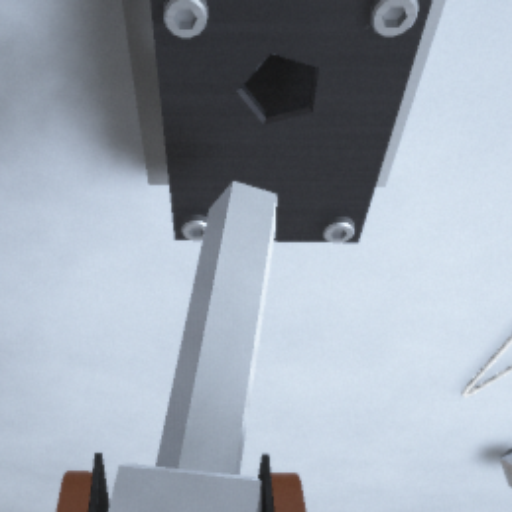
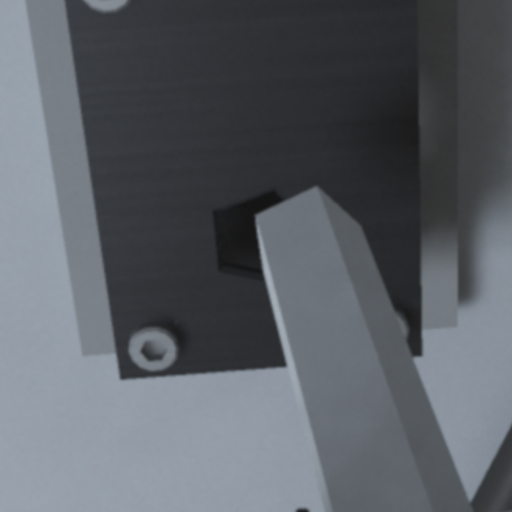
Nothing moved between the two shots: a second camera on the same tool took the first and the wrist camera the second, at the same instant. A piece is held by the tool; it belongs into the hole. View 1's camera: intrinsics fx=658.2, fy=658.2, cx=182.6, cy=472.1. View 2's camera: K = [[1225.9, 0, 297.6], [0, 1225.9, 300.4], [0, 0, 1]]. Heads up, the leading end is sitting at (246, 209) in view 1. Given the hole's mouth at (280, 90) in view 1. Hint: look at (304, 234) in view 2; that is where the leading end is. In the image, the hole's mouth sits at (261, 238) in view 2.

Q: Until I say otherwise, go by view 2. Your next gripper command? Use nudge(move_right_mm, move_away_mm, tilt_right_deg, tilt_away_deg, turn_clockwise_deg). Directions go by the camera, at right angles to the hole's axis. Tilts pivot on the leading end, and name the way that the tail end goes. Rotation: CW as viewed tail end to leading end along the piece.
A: nudge(-5.3, 8.2, -6, -8, 4)
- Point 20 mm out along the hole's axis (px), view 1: (278, 182)
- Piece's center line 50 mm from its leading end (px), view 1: (203, 452)
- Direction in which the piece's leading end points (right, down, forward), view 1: [0.17, -0.89, 0.43]
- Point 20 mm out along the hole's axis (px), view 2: (266, 306)
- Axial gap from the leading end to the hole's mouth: 18.4 mm
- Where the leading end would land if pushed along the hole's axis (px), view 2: (296, 177)
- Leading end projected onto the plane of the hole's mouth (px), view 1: (248, 129)
